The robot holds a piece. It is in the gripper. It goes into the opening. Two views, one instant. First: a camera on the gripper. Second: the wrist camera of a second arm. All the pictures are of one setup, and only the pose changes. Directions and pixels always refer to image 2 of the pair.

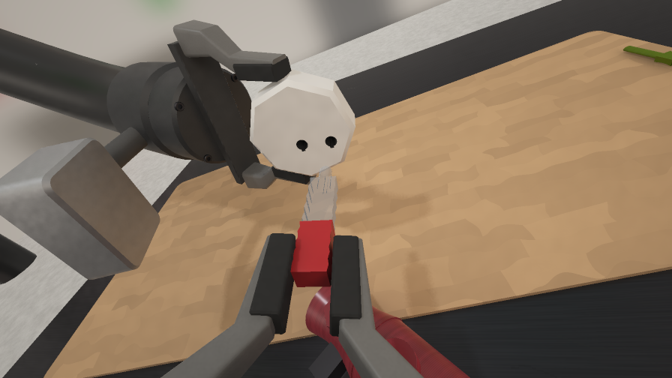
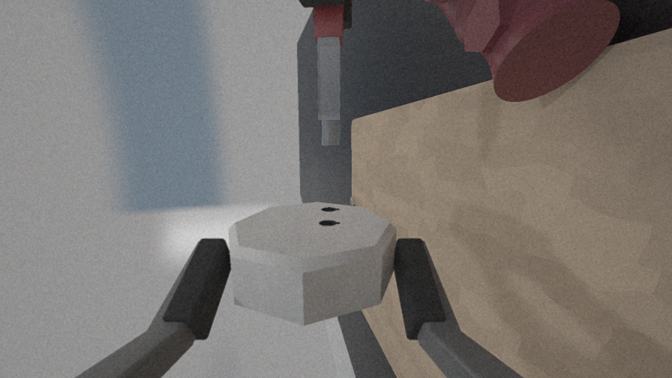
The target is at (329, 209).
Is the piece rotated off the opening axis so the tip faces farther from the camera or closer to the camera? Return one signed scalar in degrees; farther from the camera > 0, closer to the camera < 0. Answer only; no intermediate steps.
1.4
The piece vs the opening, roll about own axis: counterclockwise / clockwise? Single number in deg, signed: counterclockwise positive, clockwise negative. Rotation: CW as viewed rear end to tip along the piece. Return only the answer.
-1.8
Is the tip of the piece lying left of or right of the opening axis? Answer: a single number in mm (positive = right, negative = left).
0.4
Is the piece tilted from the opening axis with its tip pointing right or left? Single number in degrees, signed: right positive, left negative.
0.0
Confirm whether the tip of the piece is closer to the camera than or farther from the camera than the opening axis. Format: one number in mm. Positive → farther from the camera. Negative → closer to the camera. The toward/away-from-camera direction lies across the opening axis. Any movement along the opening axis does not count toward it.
-1.2
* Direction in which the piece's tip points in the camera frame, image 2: [0.00, 0.97, 0.23]
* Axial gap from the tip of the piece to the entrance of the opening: 23.9 mm

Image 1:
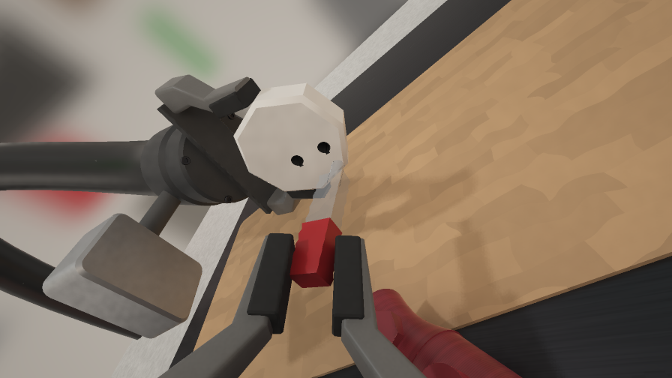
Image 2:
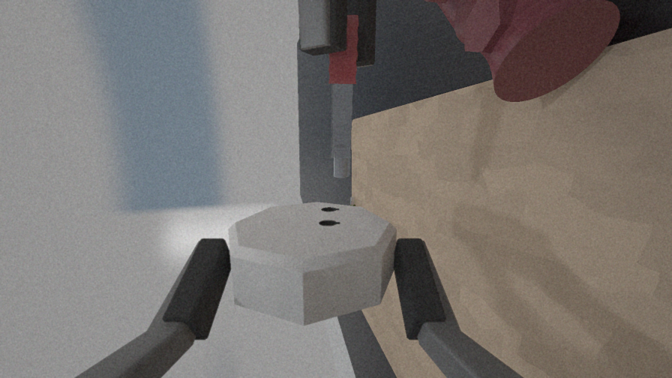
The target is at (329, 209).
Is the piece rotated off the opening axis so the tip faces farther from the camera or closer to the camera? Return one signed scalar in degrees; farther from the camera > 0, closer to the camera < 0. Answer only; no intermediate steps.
9.9
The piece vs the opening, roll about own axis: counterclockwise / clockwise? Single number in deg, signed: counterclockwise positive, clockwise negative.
-2.3
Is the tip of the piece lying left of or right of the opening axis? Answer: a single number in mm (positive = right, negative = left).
4.4
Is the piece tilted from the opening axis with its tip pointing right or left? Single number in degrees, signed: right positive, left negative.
-0.8
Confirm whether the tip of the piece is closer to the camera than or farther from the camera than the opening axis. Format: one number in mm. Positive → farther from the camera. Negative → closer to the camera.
5.5
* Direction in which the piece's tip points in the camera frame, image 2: [-0.01, 0.93, 0.38]
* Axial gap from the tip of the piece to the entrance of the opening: 11.8 mm
